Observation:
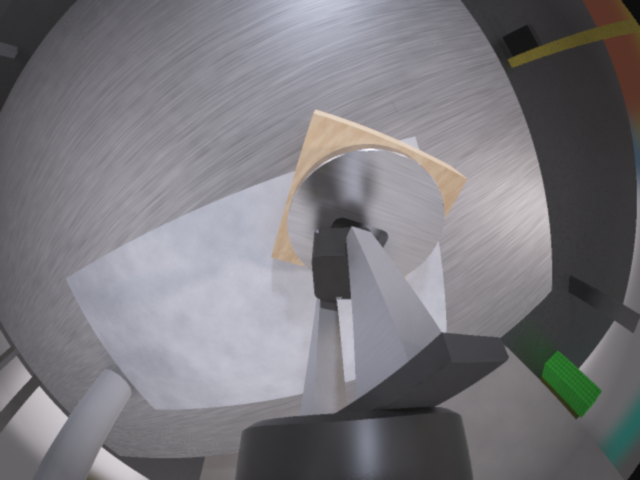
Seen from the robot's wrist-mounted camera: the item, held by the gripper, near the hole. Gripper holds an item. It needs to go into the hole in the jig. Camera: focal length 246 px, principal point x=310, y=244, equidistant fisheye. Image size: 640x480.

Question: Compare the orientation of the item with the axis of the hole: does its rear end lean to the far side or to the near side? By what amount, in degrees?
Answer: 0°
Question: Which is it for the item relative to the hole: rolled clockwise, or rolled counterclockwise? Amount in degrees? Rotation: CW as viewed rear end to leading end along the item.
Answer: Counterclockwise, 21°
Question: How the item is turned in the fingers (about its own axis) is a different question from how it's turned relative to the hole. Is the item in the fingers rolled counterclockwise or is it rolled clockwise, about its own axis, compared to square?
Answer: Counterclockwise
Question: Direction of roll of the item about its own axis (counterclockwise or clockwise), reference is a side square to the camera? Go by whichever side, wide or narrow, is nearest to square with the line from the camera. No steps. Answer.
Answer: Clockwise
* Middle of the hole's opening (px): x=353, y=247
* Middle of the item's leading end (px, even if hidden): x=342, y=250
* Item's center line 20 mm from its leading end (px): x=344, y=273
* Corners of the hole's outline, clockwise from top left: x=335, y=215, x=391, y=233, x=366, y=275, x=316, y=261
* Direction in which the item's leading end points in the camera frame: [0.06, -0.58, 0.81]
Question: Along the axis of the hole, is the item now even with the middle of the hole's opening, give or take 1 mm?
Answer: Yes
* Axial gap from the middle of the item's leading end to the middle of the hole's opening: 0.6 mm
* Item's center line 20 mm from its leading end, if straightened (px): x=344, y=273
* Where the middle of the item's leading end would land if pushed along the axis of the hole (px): x=342, y=250
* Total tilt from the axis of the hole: 0°
